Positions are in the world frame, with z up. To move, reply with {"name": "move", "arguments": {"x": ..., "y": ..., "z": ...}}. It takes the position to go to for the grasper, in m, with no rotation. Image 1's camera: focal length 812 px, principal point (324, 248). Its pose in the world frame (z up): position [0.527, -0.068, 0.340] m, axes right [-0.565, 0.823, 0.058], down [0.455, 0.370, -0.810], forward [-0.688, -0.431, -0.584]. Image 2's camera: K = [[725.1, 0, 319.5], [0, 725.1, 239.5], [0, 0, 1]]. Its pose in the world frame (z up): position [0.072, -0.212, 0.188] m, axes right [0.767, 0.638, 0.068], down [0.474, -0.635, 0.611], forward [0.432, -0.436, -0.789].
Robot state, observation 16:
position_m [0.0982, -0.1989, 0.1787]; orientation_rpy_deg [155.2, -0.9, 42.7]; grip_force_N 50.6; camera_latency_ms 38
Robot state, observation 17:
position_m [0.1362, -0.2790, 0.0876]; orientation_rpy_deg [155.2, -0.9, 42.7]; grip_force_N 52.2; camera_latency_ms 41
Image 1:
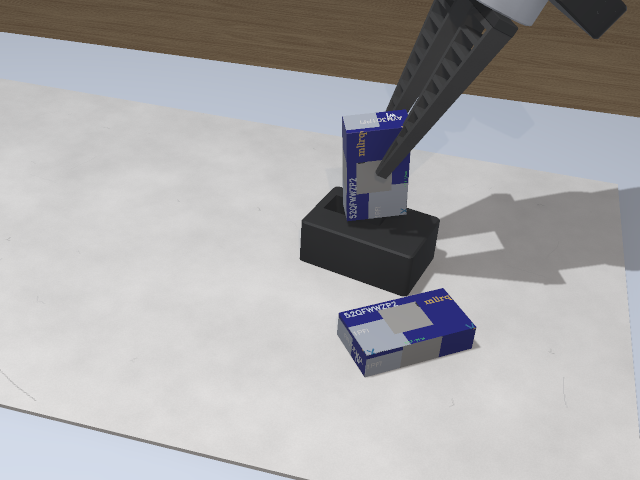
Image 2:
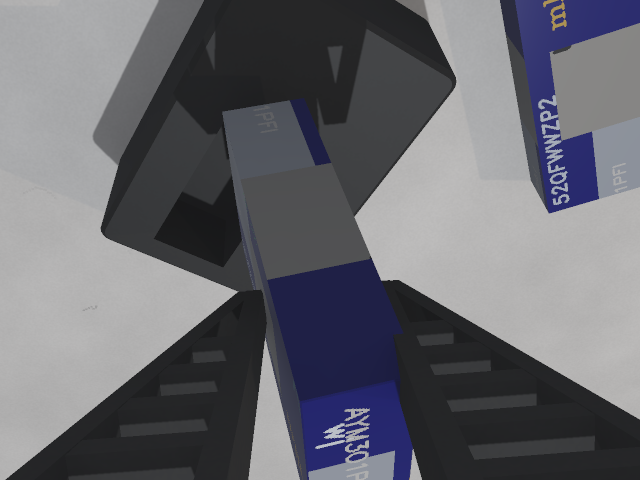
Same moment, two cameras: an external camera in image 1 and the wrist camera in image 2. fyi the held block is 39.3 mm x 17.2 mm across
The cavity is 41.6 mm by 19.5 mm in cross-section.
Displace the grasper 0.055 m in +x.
{"name": "move", "arguments": {"x": 0.1912, "y": -0.2790, "z": 0.0876}}

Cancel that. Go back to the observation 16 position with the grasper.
{"name": "move", "arguments": {"x": 0.0982, "y": -0.1989, "z": 0.1787}}
